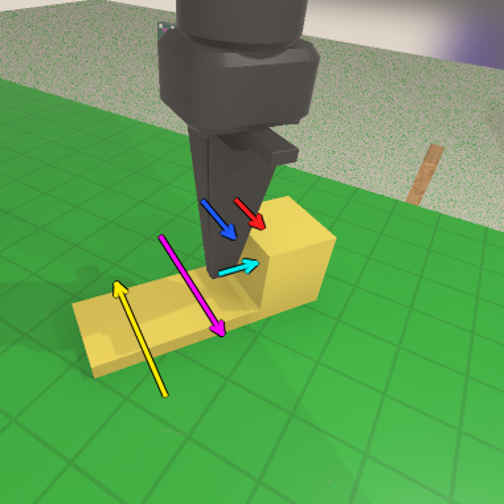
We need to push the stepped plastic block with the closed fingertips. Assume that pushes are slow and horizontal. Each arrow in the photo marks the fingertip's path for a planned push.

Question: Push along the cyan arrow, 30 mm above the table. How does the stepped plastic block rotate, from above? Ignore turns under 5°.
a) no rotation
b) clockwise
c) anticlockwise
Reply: a
